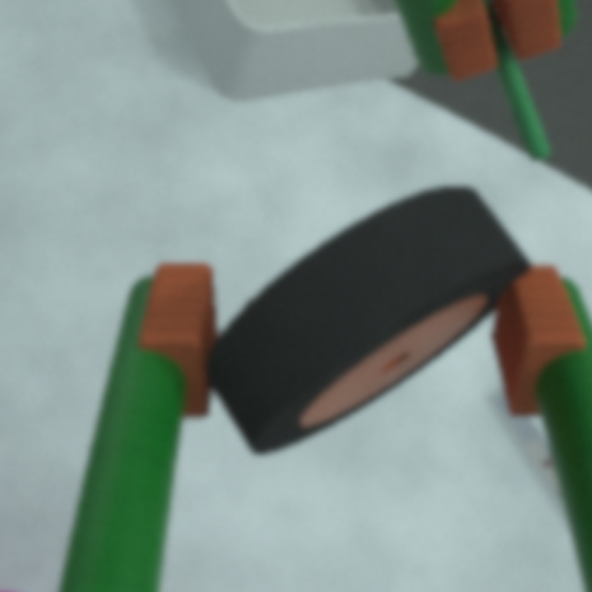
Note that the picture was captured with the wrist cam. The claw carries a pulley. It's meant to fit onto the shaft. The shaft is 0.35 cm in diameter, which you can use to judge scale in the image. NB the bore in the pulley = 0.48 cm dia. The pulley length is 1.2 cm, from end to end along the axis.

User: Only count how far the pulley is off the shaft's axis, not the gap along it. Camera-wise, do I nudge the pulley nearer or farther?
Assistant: farther
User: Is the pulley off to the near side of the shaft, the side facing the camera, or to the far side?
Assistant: near
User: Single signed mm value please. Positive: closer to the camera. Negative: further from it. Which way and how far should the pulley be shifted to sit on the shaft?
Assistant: -16
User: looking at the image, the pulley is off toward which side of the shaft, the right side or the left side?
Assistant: the left side
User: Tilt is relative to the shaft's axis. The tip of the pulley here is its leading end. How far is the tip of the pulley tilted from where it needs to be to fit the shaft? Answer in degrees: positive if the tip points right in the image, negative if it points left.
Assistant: -20°
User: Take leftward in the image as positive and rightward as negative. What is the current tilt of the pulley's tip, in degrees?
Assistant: 20°
